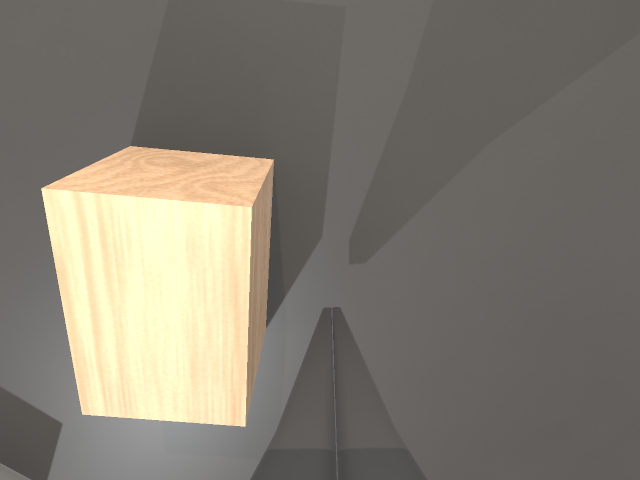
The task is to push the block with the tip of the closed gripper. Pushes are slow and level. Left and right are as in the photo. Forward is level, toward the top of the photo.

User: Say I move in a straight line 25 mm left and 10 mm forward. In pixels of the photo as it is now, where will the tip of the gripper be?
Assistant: (231, 283)

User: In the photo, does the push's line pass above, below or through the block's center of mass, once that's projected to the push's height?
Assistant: Through it

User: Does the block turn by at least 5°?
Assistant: No.

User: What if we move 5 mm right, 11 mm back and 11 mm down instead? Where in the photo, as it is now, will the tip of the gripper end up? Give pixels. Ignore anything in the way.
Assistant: (349, 327)

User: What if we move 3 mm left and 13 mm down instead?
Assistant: (320, 291)
